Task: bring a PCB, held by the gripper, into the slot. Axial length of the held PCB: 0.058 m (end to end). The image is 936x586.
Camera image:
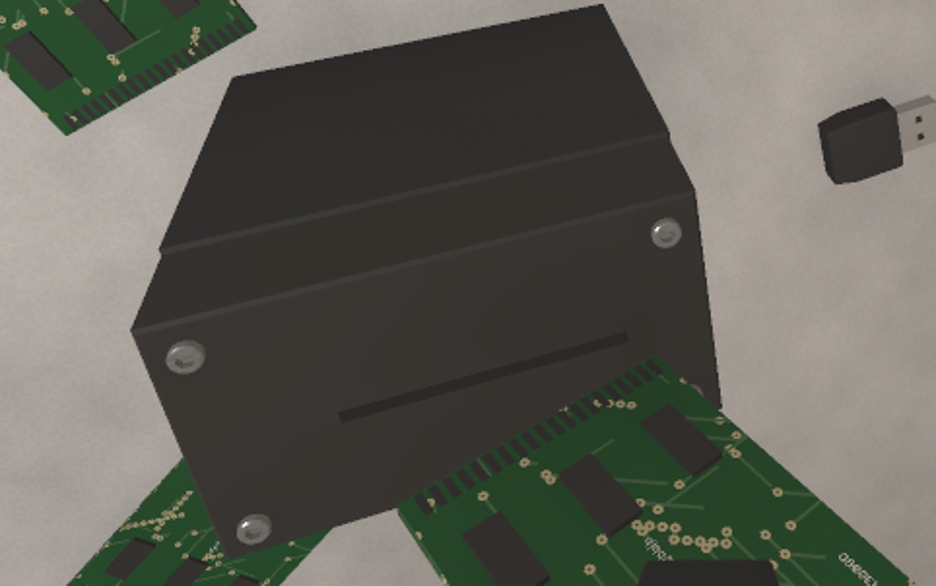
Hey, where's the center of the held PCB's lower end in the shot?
(538, 425)

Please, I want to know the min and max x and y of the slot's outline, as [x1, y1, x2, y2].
[338, 331, 629, 423]

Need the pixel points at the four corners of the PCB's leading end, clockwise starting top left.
(397, 503), (654, 354), (653, 362), (398, 512)

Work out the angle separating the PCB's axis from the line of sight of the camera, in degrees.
53

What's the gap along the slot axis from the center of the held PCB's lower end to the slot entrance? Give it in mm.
10.7 mm

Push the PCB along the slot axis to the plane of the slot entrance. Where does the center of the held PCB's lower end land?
(530, 374)

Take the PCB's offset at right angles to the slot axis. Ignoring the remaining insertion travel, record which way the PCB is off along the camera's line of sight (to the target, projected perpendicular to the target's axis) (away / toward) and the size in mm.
Away, 1.4 mm

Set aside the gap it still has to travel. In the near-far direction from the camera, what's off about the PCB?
It's too far from the camera.

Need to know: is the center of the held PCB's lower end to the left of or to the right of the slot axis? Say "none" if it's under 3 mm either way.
right

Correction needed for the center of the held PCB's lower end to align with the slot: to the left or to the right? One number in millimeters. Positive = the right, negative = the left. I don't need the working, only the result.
-6.1

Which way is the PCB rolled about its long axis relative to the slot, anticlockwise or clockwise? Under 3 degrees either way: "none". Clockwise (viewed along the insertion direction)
clockwise

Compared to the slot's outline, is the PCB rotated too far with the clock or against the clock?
with

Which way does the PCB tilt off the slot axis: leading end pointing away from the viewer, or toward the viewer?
toward

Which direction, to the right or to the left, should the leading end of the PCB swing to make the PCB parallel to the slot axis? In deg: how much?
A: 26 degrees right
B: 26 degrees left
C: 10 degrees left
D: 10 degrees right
A

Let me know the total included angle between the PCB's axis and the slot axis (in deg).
26
